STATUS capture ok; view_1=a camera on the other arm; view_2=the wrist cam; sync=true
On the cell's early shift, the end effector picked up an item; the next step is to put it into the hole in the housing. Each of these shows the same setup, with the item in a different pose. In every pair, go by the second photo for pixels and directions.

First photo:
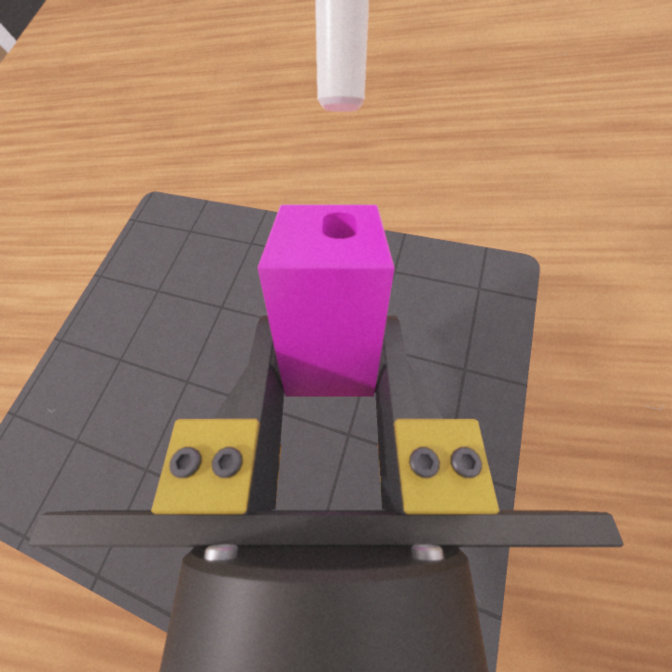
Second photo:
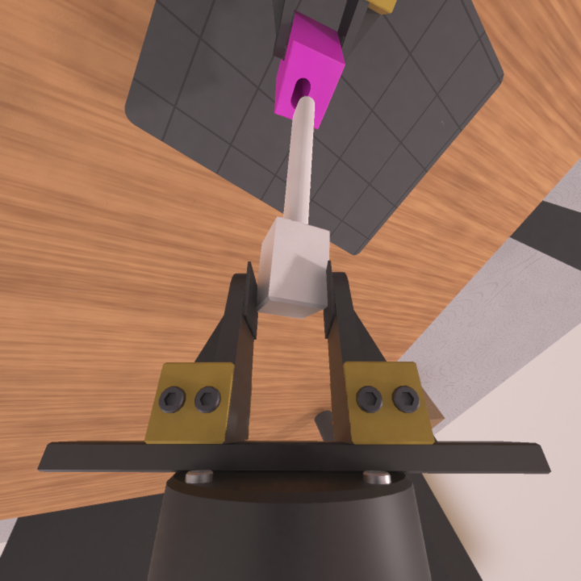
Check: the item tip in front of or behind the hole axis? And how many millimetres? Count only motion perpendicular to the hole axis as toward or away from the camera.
3.0 mm in front
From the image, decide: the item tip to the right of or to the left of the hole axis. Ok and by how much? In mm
1.2 mm right

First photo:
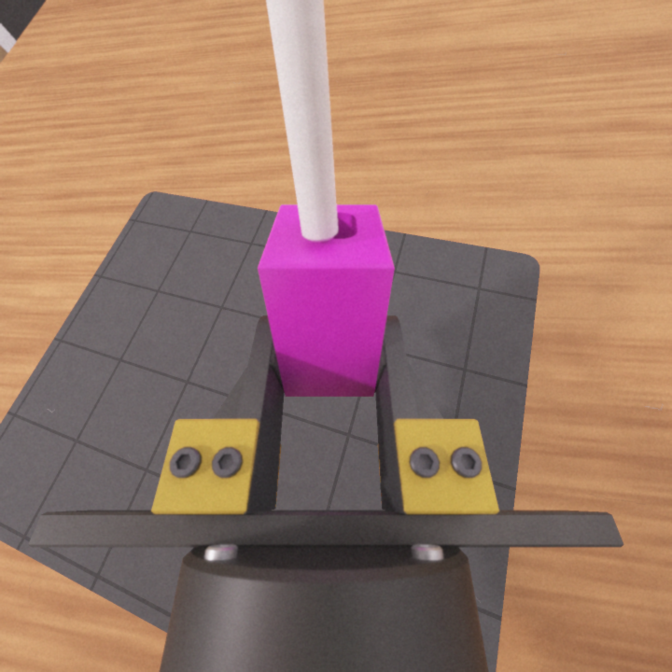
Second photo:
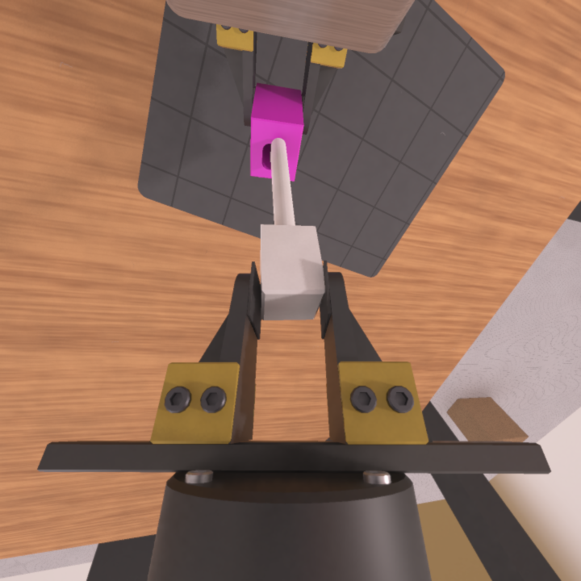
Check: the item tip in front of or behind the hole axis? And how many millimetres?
4.6 mm in front
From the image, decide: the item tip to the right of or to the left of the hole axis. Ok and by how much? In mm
4.5 mm right

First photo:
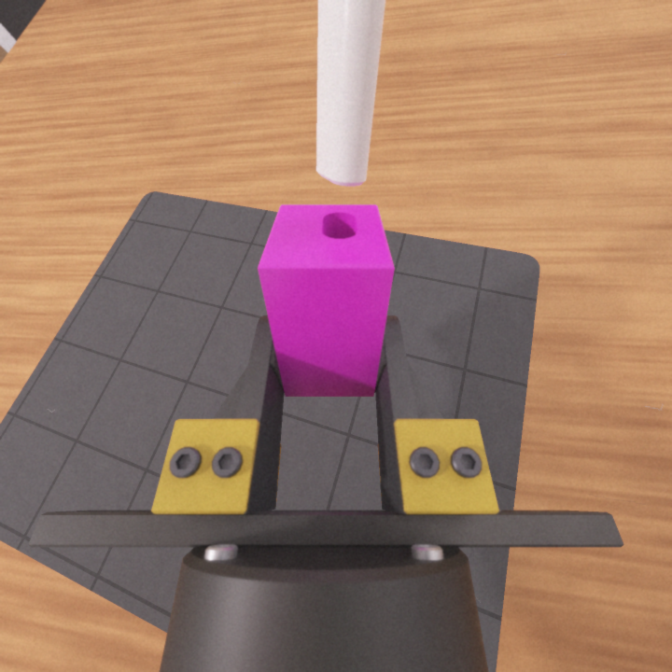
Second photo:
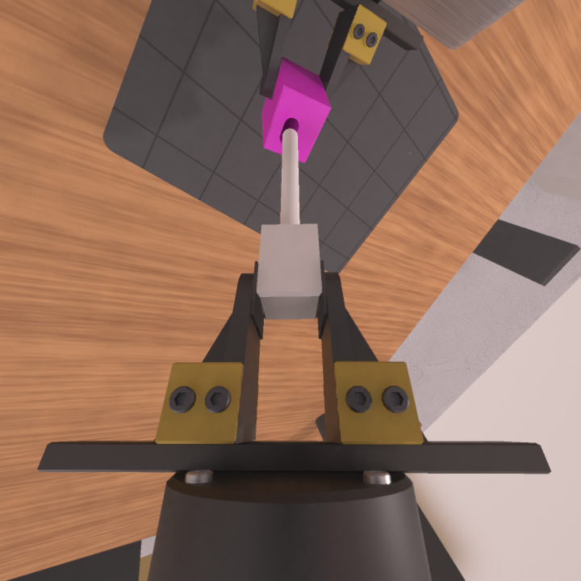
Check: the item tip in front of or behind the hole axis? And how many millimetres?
0.1 mm behind
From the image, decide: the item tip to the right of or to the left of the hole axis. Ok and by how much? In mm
0.1 mm left

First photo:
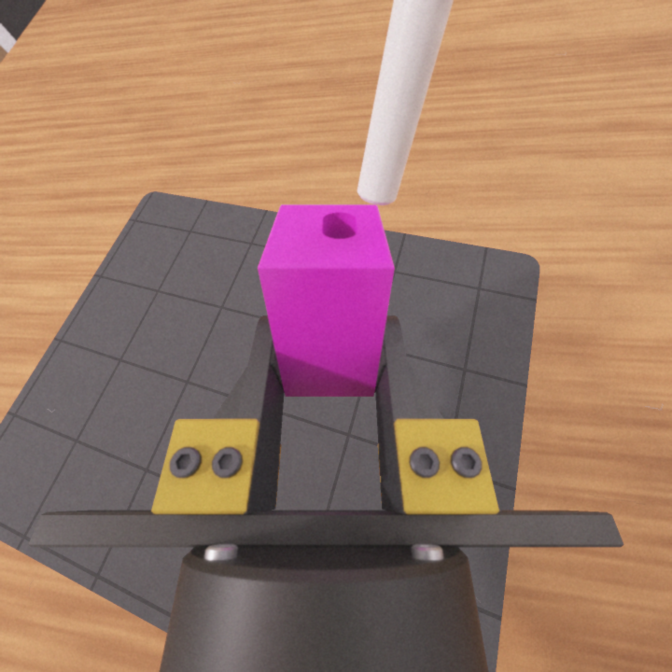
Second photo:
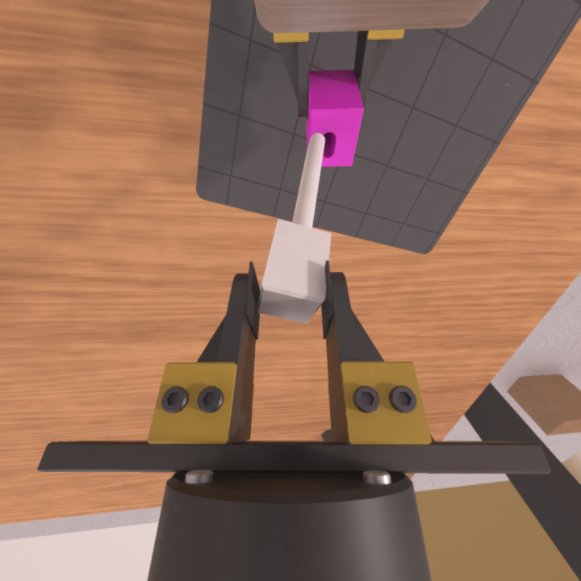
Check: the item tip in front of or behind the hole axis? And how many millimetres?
6.6 mm in front
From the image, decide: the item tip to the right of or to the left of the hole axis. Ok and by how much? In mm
6.6 mm left

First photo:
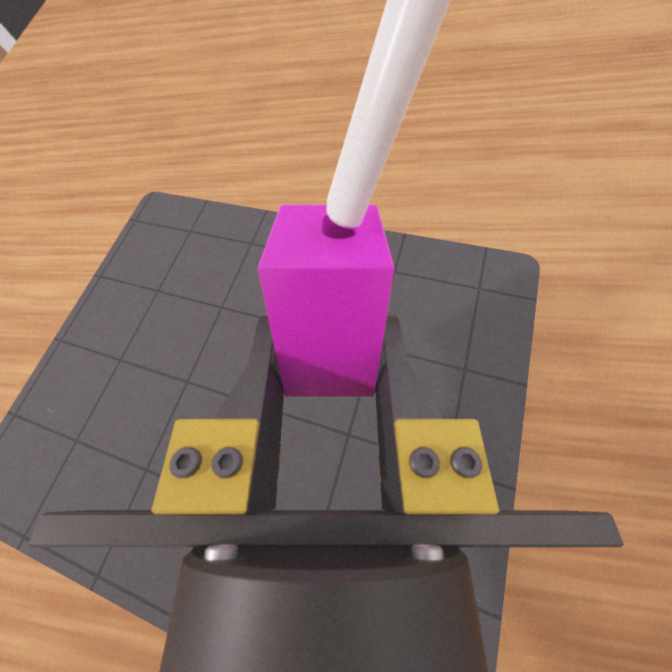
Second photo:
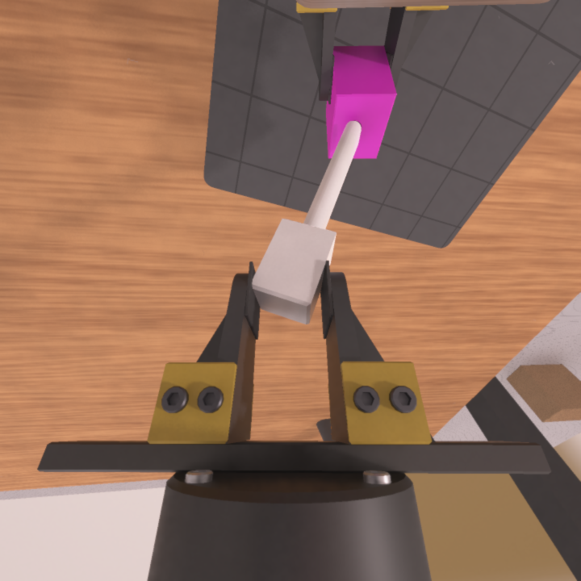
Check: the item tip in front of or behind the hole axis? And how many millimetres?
2.8 mm in front

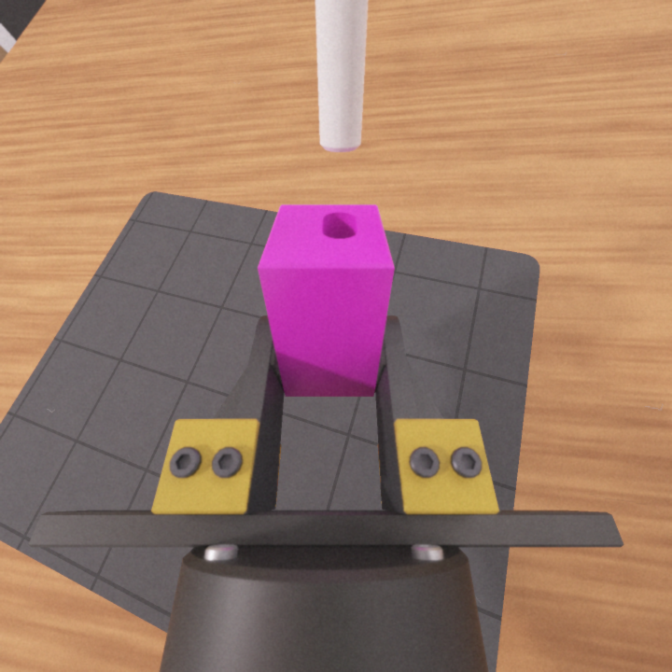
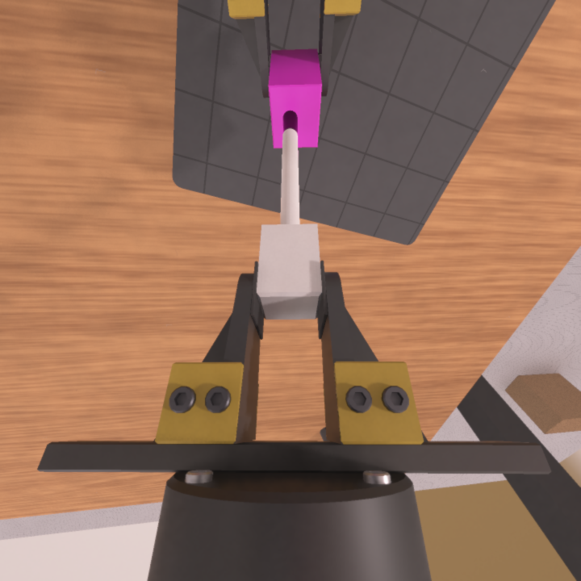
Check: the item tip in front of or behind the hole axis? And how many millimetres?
0.0 mm
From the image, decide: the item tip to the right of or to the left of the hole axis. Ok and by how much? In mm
0.0 mm
